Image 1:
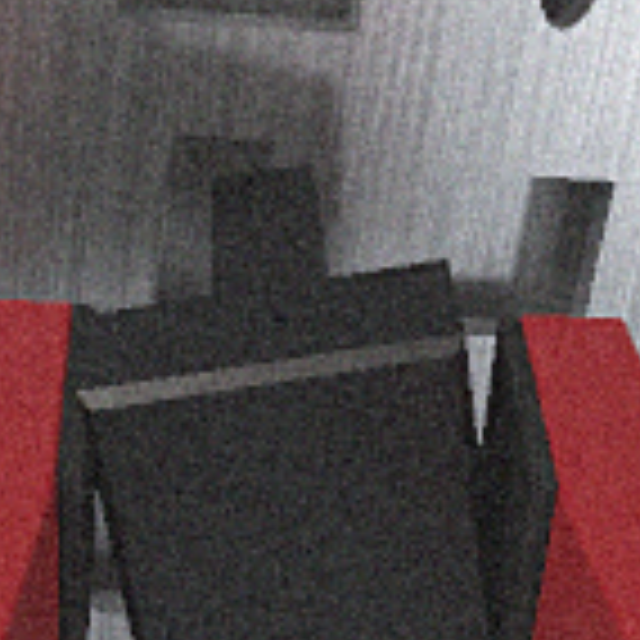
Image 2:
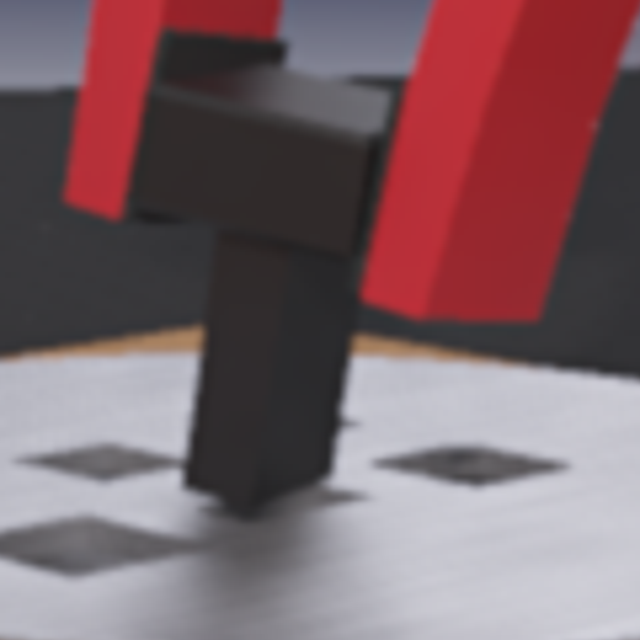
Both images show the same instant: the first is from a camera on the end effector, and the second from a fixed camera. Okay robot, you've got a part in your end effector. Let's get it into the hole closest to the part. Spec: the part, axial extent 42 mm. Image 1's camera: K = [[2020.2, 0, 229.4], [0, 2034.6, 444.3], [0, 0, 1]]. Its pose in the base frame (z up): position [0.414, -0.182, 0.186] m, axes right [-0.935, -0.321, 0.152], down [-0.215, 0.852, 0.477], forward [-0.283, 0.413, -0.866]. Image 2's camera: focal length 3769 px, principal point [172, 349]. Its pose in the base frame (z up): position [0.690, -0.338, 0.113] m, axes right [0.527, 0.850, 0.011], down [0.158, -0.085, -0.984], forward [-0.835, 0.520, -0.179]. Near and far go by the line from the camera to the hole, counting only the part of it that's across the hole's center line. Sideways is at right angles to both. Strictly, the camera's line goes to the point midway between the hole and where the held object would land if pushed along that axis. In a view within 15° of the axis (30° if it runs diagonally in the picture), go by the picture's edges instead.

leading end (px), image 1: [278, 269]
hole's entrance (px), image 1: [212, 242]
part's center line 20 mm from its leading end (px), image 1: [286, 381]
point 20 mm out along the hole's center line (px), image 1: [249, 343]
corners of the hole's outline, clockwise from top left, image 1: [173, 133], [277, 140], [249, 344], [150, 340]
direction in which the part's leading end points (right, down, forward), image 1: [-0.01, -0.51, 0.86]
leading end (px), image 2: [257, 483]
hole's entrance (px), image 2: [284, 503]
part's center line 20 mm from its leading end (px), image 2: [285, 302]
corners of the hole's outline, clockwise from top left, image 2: [190, 509], [317, 483], [378, 497], [250, 523]
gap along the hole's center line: 0.8 mm
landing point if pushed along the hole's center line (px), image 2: [257, 491]
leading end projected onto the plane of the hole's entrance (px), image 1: [276, 266]
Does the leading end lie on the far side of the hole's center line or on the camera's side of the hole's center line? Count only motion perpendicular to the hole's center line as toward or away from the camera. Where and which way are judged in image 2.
far side
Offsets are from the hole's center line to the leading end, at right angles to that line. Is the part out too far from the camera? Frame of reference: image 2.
Yes
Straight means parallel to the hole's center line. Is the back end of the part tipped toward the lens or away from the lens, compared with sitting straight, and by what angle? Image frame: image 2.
Toward the lens, 4°
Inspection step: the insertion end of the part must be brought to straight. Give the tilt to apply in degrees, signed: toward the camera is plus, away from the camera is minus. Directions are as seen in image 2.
4°
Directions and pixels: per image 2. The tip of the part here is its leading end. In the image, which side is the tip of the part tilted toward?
Left
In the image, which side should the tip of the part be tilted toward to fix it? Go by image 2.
Right
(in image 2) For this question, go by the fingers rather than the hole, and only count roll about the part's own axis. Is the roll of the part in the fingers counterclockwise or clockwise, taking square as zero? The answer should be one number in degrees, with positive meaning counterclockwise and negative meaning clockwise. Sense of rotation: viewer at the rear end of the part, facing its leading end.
12
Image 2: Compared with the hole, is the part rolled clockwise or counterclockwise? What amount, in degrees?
16 degrees counterclockwise
